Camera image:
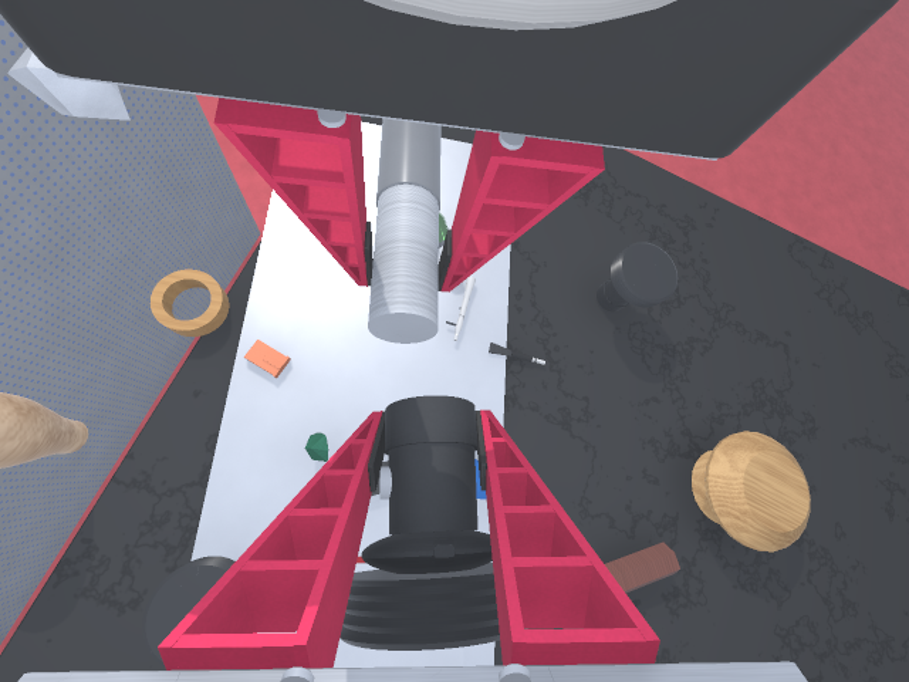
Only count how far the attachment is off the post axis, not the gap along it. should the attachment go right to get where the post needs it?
no
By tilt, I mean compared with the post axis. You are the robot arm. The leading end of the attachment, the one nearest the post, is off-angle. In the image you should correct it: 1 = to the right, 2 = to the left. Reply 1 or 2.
1
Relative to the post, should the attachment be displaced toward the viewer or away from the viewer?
Toward the viewer
